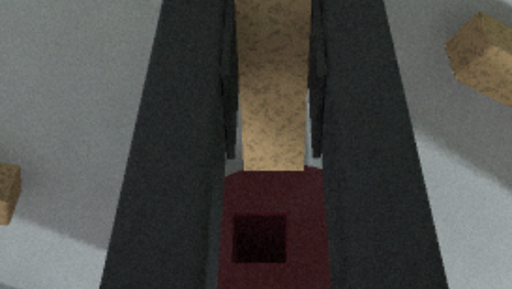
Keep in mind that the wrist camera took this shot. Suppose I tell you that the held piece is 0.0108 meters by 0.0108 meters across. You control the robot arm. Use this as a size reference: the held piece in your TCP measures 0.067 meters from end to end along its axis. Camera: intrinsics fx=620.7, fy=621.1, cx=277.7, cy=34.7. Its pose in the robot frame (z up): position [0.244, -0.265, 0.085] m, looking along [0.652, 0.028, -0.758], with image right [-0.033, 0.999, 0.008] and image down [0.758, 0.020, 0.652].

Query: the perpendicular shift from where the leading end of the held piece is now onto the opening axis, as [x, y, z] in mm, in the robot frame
[0.1, -3.1, 0.1]

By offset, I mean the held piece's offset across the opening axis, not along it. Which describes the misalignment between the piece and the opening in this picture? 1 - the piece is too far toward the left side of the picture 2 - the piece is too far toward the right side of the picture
2

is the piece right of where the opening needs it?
yes

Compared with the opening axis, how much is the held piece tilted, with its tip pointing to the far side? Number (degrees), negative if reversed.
0

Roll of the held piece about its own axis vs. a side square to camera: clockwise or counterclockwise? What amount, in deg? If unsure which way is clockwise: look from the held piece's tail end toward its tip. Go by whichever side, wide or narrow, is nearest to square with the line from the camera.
0°

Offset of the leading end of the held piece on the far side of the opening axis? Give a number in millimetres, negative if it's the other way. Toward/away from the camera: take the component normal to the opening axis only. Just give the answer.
0.0

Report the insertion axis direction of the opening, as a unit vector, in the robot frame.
[1.00, 0.03, 0.00]

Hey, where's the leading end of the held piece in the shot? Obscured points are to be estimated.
[273, 148]

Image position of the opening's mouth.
[259, 237]

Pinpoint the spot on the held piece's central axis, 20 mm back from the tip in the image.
[273, 72]

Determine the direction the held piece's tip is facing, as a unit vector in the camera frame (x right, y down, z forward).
[0.00, 0.76, 0.65]

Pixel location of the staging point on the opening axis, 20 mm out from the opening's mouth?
[257, 182]

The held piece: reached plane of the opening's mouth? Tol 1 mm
no

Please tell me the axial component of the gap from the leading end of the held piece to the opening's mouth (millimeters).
30.4

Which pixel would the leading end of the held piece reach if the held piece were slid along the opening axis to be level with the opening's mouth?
[273, 236]

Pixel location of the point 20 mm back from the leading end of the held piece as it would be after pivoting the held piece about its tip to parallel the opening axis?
[273, 72]
